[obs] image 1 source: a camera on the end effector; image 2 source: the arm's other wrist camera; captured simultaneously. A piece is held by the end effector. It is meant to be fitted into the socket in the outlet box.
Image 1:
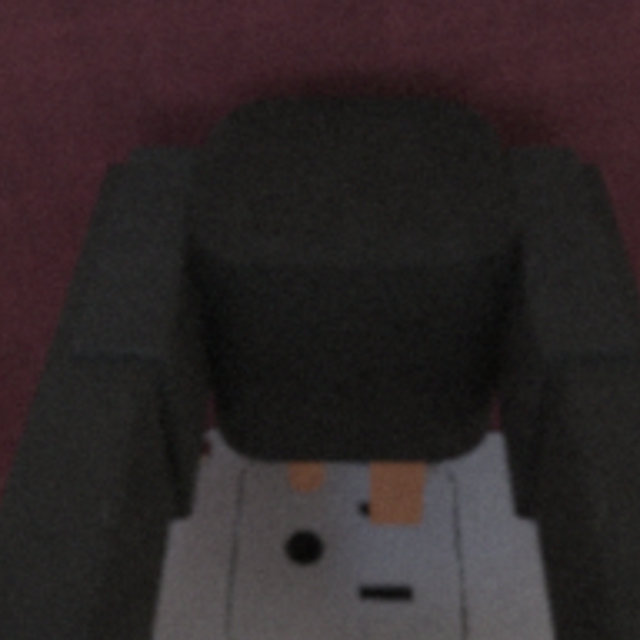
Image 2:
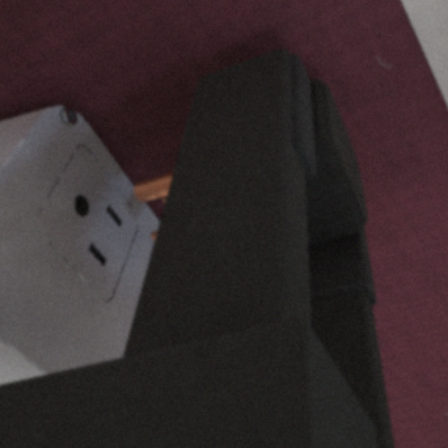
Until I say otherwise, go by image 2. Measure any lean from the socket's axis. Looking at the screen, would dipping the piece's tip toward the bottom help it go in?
No
